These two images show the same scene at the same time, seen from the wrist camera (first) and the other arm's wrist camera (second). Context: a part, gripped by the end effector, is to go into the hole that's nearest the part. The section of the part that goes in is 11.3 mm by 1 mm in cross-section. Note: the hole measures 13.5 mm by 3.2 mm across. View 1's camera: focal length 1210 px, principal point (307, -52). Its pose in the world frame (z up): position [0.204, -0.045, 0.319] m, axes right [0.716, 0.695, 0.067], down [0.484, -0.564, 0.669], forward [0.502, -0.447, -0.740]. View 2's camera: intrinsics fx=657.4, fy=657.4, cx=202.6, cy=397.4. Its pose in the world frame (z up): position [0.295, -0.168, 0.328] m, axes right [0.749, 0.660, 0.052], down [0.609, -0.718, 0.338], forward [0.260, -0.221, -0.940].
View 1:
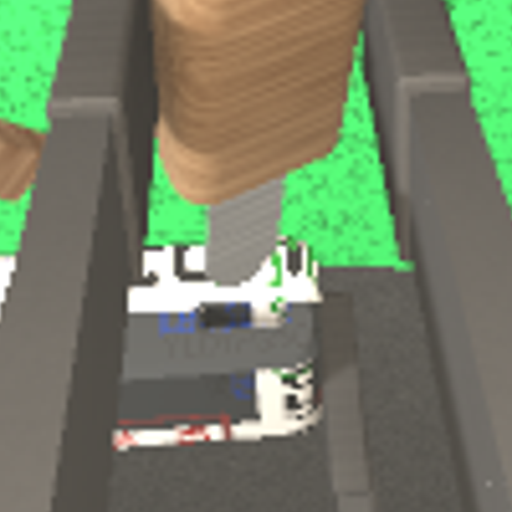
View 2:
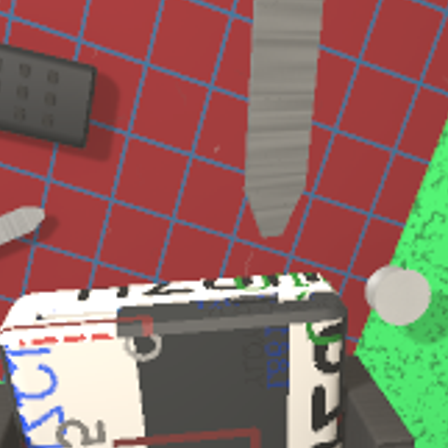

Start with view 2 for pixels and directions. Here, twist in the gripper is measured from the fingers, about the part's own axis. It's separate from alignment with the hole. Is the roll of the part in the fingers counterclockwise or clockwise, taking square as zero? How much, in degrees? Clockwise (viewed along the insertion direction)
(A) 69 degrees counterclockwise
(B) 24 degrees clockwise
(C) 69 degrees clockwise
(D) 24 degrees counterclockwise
D
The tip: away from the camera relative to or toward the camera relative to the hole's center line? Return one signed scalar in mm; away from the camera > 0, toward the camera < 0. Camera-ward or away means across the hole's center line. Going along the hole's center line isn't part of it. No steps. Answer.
0
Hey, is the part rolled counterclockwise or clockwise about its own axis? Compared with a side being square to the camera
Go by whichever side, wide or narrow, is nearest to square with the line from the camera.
counterclockwise
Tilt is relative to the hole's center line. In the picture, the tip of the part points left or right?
left
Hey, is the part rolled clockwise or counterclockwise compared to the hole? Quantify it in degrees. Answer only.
24 degrees counterclockwise
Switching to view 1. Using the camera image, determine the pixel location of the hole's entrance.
(243, 313)
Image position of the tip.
(239, 284)
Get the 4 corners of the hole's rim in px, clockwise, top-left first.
(201, 306), (284, 300), (285, 319), (201, 325)
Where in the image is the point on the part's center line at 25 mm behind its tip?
(245, 211)
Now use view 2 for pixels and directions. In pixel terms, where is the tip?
(271, 236)
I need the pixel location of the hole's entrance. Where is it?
(272, 297)
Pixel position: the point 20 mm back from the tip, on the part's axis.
(281, 107)
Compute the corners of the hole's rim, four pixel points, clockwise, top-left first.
(233, 297), (308, 291), (312, 297), (235, 303)
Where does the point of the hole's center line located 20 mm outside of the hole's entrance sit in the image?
(271, 181)
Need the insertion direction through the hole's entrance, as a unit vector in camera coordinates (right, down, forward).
[0.06, 0.87, 0.49]
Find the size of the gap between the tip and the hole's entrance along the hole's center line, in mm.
11
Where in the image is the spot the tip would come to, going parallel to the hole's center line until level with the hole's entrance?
(272, 296)
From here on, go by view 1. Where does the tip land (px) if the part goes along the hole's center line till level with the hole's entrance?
(243, 311)
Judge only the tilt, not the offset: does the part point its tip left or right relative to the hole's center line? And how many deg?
5 degrees left
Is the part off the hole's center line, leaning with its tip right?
no
